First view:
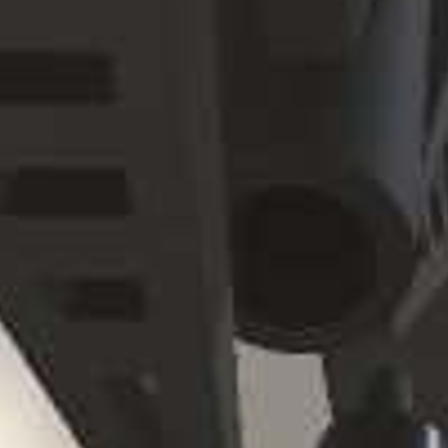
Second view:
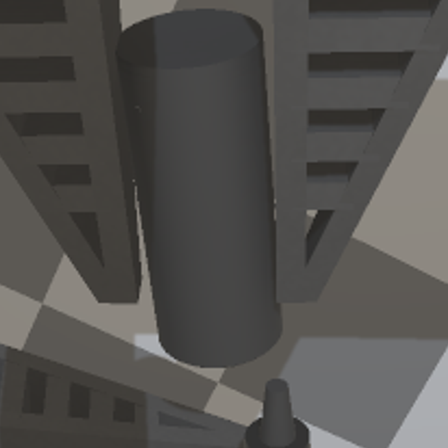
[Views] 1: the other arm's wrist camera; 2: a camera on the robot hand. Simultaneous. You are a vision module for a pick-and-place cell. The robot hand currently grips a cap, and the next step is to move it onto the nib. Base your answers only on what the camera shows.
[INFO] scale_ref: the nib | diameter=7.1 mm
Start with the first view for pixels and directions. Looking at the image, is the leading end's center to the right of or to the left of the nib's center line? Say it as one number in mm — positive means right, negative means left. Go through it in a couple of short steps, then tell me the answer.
Leading end at (294, 259), nib at (388, 384)
Gap along the axis ≈ 3.3 mm
Pushed straight on, it lands at (289, 297)
Its miss has a component of 108.1 px left
Scale that way ≈ 20.85 px/mm
Offset = 108.1 / 20.85 = 5.2 mm
So: -5.2
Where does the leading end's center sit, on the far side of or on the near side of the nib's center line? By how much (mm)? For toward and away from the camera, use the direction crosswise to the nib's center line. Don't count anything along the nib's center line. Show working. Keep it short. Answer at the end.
The first view: leading end at (294, 259), nib at (388, 384)
The second view: leading end at (220, 332), nib at (276, 385)
Let g be the gap along the axis, d the offset away from the first view's camera, and s the offset to the right in the first view
s ≈ -5.2 mm
In the first view it looks 5.5 mm out along the axis: 0.58 g - 0.81 d - 0.03 s = 5.5
In the second view it looks 5.1 mm out along the axis: 0.78 g + 0.14 d - 0.61 s = 5.1
Solving: g = 3.2 mm, d = -4.3 mm
So: 4.3 mm to the near side
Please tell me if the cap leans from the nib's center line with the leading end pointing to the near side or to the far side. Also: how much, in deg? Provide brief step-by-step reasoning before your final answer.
Leading end at (294, 259)
10 mm back along its center line: (306, 141)
If it were straight, that would be at (309, 150)
The difference has a component of 8.4 px to the near side
At about 17.67 px/mm, that's 8.4 / 17.67 = 0.5 mm
Its rear end leans asin(0.5 / 10) = 3° that way, so its leading end points to the far side
So: 3 degrees to the far side
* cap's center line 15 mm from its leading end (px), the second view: (205, 192)
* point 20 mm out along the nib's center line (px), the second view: (275, 197)
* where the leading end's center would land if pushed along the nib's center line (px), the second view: (222, 359)
